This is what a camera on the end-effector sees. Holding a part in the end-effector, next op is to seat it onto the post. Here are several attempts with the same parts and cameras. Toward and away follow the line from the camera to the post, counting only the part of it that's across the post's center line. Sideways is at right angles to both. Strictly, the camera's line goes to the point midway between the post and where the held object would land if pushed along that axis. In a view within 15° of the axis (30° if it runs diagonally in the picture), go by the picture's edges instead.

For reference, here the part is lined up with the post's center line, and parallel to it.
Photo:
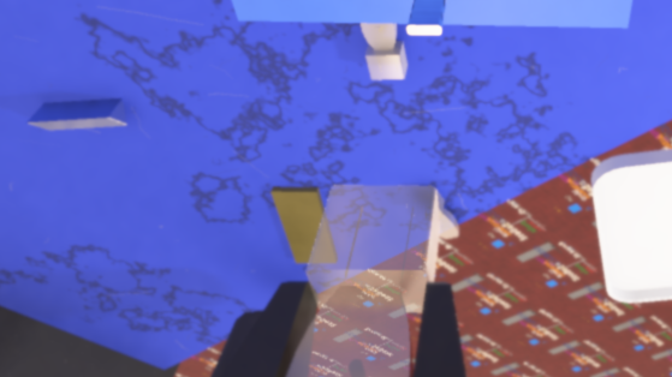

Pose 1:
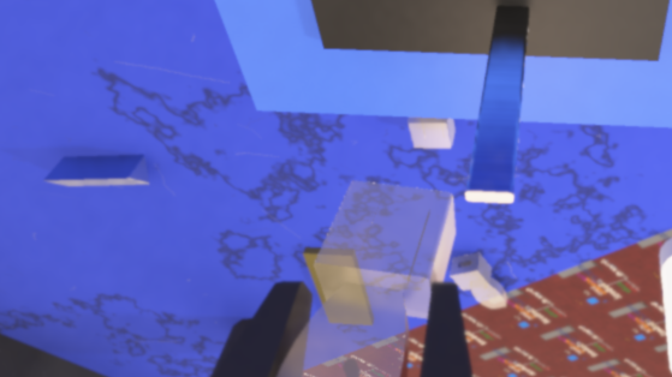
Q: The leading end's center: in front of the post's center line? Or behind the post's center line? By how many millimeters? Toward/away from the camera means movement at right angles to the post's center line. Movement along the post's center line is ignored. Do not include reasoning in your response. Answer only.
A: 6 mm behind
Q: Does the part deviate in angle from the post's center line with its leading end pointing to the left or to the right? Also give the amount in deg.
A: 4° right
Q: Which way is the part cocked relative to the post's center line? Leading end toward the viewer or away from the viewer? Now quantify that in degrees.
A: 1° toward
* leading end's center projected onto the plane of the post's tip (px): (406, 203)

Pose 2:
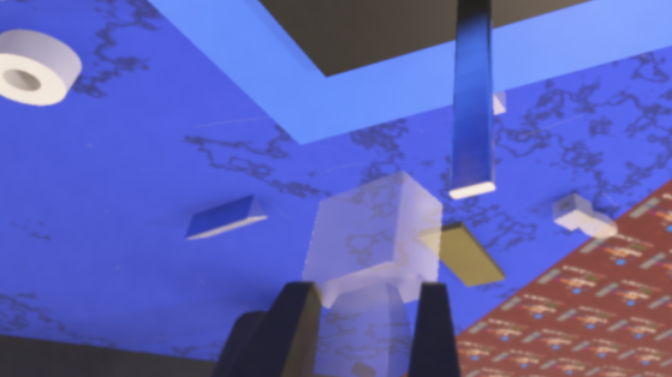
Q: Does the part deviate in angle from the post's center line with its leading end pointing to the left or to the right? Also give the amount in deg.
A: 1° right
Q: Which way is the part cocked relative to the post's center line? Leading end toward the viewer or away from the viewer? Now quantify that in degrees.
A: 2° away
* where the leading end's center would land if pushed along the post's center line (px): (383, 191)

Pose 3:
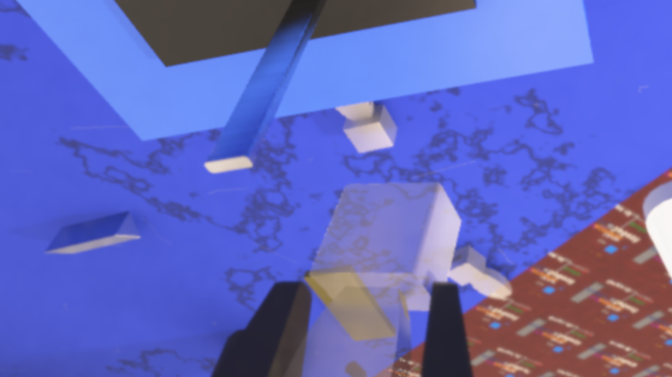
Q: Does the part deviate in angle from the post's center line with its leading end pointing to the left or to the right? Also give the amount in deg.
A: 6° right
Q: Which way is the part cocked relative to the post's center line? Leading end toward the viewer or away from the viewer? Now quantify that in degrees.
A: 8° toward
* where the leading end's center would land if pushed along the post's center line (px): (408, 181)

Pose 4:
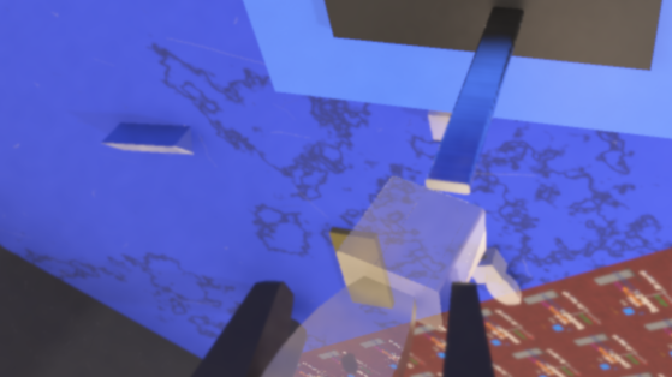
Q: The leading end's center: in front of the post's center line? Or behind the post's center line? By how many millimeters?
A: 0 mm
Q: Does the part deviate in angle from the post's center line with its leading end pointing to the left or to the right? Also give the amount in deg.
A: 12° right
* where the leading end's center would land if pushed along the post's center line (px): (448, 186)

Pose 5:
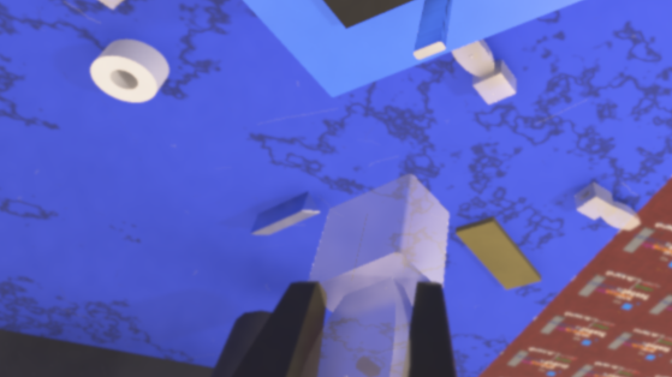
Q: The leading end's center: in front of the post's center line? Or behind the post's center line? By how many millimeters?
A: 4 mm in front
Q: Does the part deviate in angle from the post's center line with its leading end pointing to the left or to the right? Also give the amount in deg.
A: 0°
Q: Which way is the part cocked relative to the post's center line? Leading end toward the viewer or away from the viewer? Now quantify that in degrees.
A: 4° away
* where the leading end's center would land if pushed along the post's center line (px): (424, 38)

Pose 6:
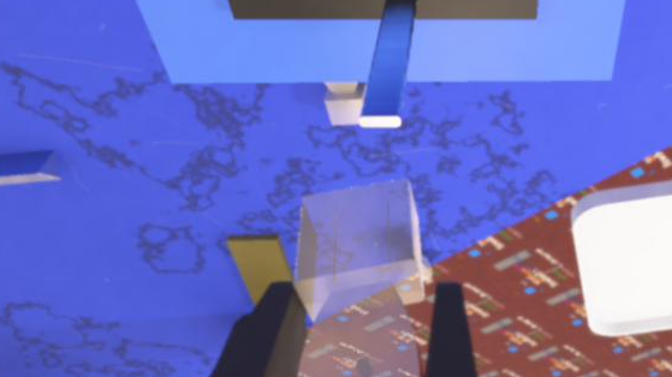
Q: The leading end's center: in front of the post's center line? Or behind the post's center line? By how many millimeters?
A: 2 mm in front
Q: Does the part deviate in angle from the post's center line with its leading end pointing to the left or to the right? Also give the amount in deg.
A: 8° left
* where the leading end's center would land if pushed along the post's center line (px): (379, 115)

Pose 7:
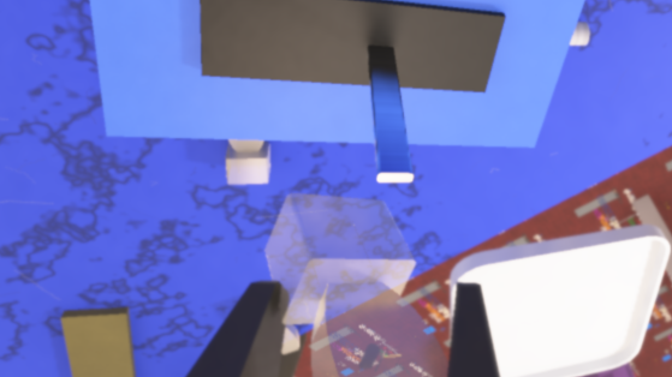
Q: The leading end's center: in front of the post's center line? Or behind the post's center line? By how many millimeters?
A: 22 mm in front
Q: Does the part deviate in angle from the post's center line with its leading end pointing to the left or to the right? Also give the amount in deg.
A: 14° left
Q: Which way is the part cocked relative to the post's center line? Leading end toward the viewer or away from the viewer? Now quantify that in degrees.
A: 6° away
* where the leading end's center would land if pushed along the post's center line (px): (328, 117)
